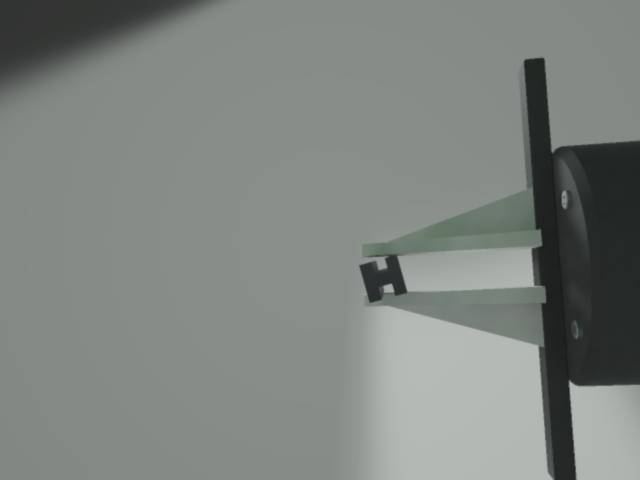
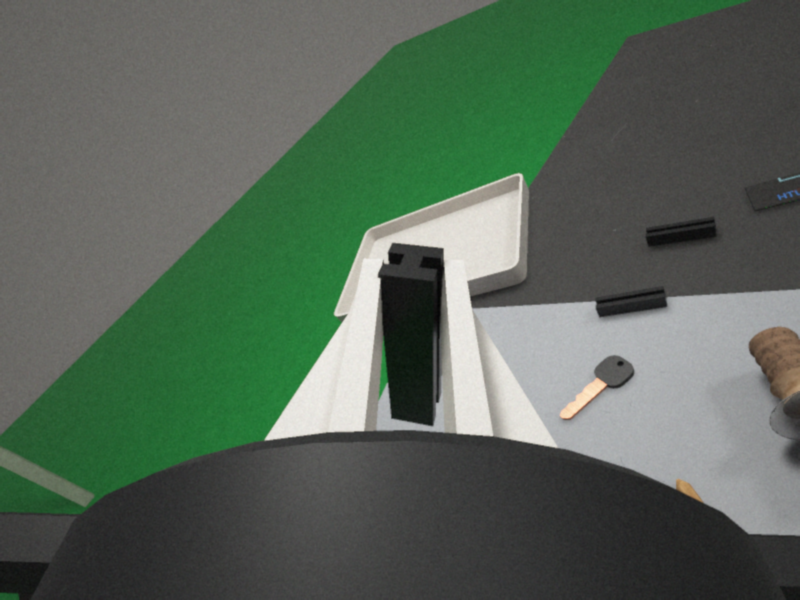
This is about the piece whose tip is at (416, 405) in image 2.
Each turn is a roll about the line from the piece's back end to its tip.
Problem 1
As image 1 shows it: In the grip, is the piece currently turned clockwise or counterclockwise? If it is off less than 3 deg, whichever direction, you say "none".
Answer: Counterclockwise

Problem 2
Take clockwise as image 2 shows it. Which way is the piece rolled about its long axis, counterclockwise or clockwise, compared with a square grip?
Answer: Clockwise

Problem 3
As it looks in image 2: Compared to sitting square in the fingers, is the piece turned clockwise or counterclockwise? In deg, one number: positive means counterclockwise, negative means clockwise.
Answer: -13

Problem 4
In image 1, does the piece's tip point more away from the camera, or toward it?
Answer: Toward

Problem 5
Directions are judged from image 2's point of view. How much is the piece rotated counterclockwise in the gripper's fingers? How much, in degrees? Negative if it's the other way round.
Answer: -13
